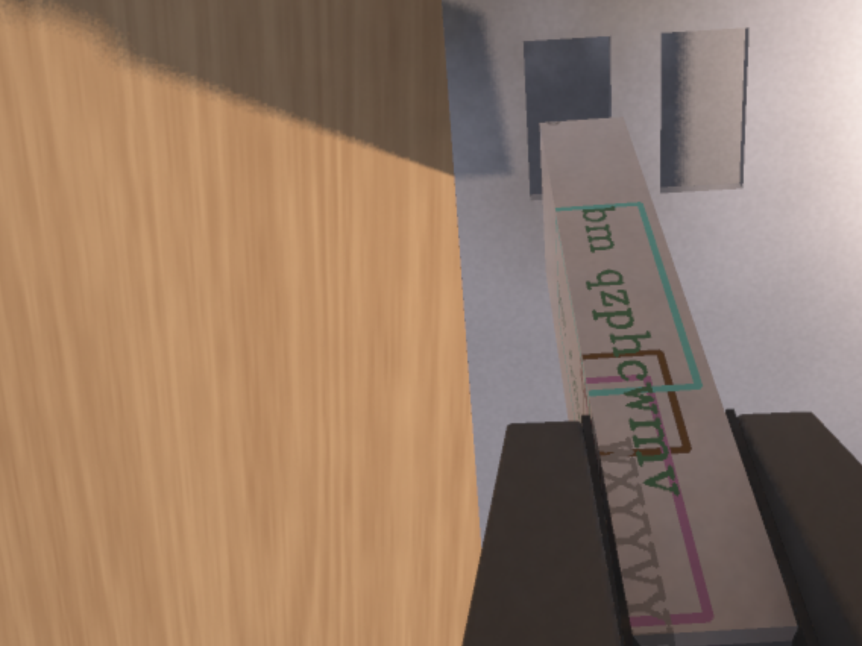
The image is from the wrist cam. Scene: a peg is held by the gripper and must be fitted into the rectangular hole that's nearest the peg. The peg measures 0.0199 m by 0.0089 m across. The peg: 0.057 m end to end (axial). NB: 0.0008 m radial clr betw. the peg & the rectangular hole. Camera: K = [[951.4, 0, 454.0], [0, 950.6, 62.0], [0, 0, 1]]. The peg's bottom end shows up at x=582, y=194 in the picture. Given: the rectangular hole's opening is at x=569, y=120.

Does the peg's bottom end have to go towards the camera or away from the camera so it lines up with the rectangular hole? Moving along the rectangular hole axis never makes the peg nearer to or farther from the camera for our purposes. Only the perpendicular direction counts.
Towards
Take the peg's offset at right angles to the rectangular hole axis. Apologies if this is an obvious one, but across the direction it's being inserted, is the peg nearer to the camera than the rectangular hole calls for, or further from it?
further
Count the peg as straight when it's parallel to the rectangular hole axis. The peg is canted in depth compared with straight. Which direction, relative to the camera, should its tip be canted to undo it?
Away from the camera
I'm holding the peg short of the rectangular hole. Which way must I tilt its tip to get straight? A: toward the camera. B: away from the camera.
B
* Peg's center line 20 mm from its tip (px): x=610, y=317
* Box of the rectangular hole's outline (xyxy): [523, 35, 612, 200]
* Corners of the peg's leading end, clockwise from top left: x=543, y=124, x=618, y=118, x=618, y=260, x=549, y=265
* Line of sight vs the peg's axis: 35°
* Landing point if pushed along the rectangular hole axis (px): x=569, y=146
